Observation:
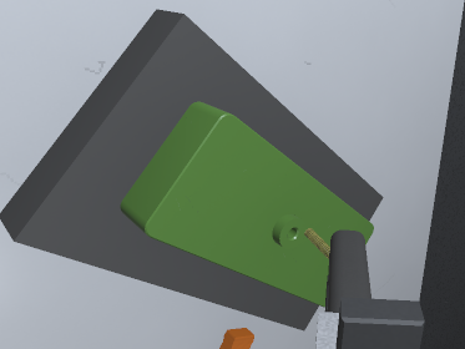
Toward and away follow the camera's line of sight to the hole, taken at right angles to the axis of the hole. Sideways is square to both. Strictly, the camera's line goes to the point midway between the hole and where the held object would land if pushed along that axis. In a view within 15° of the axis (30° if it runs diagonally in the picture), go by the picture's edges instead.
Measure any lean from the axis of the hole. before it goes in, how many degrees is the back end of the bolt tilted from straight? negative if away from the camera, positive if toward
-11°
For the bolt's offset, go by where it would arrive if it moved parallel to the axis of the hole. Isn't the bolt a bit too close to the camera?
Yes
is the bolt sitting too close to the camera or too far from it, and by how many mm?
too close to the camera, 2.2 mm
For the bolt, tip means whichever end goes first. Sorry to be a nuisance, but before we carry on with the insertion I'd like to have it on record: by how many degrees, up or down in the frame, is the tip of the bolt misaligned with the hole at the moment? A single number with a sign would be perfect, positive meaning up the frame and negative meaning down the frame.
+12°
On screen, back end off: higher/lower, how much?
Lower, 12°
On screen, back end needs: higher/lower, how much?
Higher, 12°
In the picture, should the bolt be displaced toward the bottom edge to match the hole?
Yes
